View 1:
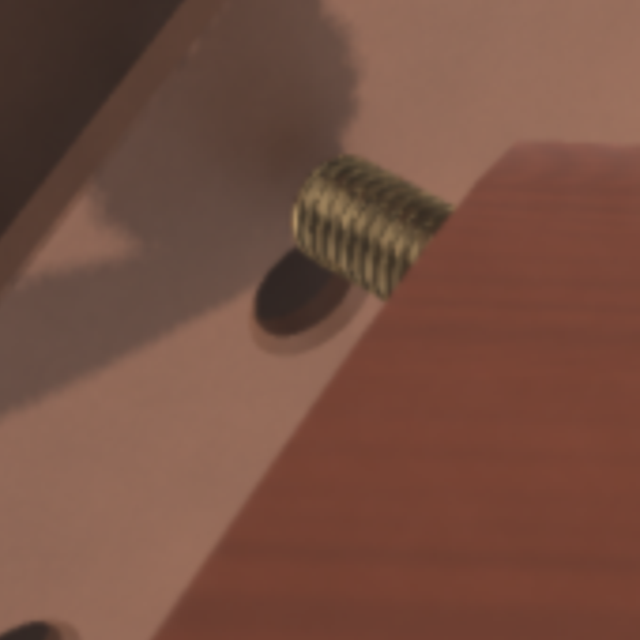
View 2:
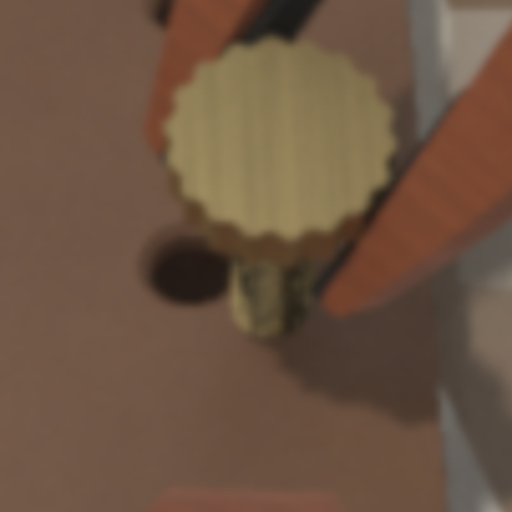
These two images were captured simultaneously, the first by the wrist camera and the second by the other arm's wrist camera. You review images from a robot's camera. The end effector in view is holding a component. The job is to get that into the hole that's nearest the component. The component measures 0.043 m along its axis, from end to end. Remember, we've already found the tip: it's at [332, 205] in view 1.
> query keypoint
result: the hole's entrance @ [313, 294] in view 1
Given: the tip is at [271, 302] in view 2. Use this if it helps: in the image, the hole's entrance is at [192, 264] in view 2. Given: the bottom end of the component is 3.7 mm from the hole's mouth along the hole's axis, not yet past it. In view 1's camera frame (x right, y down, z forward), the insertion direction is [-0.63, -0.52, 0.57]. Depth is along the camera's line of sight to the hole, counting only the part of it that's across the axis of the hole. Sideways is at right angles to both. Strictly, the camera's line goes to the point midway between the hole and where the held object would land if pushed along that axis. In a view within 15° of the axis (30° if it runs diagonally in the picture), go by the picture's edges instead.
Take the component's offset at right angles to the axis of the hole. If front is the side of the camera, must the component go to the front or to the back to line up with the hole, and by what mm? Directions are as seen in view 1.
To the back, 11.4 mm.
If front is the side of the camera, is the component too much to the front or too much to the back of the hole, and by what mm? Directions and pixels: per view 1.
Too much to the front, 11.4 mm.
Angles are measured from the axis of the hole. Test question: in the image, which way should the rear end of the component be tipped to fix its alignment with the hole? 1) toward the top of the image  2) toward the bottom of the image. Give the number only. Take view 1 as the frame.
2
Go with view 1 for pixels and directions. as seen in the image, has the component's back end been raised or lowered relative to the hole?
it's been raised.
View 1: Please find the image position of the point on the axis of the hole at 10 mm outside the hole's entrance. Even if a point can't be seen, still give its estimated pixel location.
[375, 356]
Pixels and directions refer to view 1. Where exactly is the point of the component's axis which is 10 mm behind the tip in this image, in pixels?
[410, 248]
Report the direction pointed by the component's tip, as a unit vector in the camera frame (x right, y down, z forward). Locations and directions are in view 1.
[-0.72, -0.36, 0.60]
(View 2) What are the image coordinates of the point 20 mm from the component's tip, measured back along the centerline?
[275, 232]
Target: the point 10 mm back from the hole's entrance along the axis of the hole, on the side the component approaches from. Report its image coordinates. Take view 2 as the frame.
[188, 217]
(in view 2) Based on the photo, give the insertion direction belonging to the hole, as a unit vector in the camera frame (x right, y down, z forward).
[0.04, 0.47, 0.88]
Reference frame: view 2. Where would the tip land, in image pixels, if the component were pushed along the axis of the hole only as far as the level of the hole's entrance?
[271, 319]
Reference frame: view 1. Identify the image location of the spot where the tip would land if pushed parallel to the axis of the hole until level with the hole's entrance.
[309, 183]
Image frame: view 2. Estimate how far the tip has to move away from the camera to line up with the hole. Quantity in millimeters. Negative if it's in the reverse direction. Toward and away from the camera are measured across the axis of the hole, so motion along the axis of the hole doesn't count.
9.1
